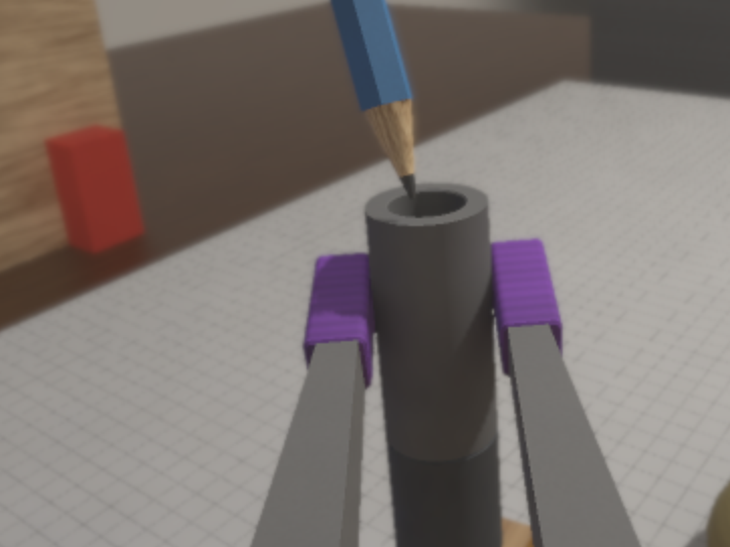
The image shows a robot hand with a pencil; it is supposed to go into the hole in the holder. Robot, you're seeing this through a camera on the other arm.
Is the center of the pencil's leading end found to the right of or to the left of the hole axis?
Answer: Left

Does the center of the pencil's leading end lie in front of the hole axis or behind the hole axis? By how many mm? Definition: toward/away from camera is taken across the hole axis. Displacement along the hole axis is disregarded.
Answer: 7.4 mm in front

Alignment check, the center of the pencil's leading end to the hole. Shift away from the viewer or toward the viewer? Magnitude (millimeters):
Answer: 7.4 mm away

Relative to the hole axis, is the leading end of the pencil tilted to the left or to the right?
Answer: Right

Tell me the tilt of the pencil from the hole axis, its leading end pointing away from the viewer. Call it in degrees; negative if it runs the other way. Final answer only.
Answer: -17

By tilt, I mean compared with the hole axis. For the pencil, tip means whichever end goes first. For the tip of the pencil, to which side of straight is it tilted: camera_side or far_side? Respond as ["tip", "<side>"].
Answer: ["tip", "camera_side"]
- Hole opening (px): x=426, y=202
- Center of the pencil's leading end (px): x=412, y=198
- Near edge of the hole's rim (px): x=427, y=216
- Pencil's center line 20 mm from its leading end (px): x=378, y=75
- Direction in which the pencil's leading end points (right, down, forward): [0.26, 0.96, 0.05]
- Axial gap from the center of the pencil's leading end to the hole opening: 3.6 mm
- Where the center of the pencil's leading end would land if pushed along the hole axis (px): x=414, y=219
